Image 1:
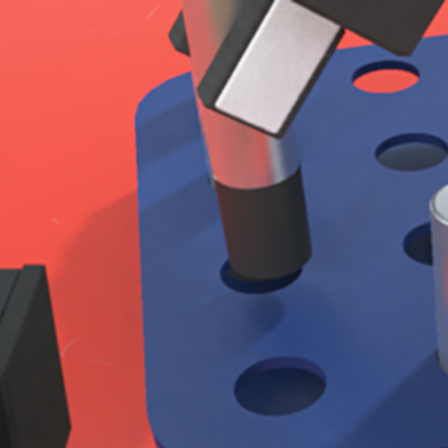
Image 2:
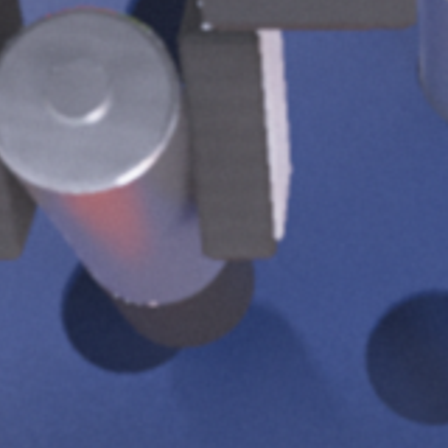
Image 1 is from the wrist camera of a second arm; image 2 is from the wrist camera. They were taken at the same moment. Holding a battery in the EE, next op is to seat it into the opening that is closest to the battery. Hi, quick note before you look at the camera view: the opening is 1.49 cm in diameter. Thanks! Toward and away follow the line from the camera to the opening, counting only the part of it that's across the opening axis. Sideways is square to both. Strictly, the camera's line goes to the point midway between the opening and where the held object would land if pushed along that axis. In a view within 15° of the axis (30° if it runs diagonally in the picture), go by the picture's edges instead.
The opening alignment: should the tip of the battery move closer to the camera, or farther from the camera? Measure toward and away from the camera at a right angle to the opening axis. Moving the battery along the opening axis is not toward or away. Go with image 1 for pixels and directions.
farther
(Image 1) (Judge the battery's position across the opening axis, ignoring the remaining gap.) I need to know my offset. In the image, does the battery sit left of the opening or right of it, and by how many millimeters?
Right of it, 2.0 mm
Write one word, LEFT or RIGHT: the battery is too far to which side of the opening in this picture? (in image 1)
RIGHT
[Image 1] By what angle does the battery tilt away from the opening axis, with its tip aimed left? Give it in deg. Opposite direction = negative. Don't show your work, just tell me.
-1
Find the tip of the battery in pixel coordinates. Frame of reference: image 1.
(271, 256)
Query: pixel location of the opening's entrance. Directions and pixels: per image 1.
(261, 269)
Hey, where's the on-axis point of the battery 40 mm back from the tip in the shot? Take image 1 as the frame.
(235, 39)
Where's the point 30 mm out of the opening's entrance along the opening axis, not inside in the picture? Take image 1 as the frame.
(238, 119)
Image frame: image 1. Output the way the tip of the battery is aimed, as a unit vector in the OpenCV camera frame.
[0.08, 0.77, 0.63]
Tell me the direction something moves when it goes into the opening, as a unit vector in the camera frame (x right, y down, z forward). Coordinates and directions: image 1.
[0.06, 0.77, 0.64]
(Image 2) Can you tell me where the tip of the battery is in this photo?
(186, 280)
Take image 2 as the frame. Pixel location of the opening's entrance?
(129, 306)
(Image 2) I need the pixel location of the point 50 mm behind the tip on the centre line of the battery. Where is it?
(80, 96)
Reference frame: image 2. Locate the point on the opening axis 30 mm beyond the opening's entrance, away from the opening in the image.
(69, 216)
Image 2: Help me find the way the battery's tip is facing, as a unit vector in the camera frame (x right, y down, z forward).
[0.01, 0.19, 0.98]
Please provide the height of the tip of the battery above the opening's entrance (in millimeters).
7.1 mm
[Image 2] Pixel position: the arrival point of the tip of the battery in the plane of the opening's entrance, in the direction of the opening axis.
(195, 299)
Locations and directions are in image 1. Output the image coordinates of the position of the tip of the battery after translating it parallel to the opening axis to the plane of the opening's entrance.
(275, 289)
